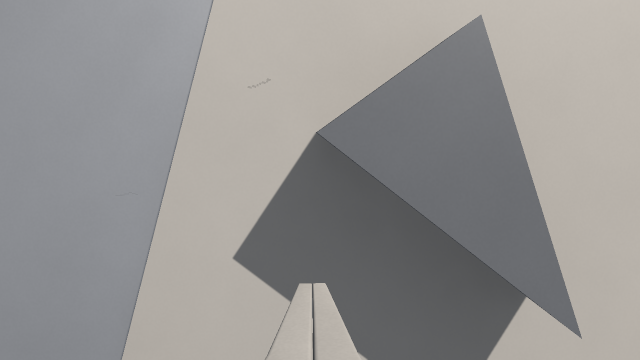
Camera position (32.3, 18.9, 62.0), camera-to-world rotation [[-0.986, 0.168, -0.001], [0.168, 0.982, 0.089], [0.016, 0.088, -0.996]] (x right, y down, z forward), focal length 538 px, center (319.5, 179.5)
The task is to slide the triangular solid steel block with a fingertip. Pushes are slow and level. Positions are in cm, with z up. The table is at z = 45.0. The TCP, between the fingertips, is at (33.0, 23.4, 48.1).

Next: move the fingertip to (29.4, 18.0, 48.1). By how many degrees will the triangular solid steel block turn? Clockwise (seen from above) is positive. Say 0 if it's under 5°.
45
